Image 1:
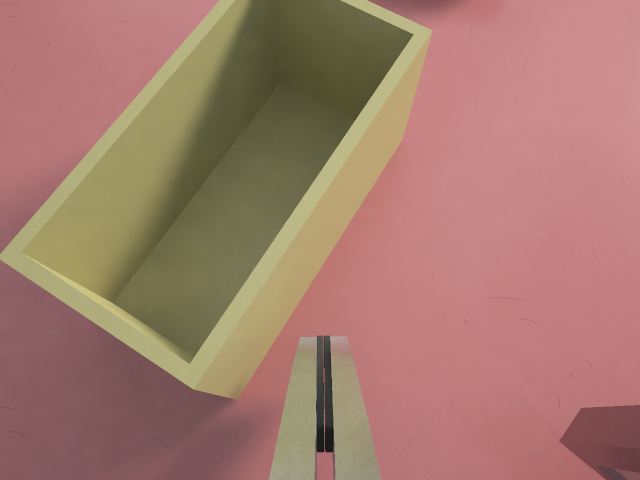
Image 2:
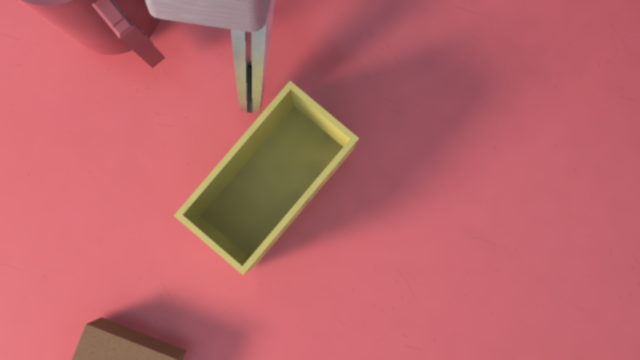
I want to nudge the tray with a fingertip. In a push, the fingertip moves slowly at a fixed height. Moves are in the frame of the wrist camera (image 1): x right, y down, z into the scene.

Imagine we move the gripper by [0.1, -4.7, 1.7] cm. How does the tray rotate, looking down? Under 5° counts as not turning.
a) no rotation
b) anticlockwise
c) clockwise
b

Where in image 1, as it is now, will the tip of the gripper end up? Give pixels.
[325, 198]

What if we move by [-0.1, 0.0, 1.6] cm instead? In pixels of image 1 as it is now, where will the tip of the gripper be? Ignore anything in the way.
[320, 337]

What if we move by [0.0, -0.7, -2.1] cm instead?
[324, 336]
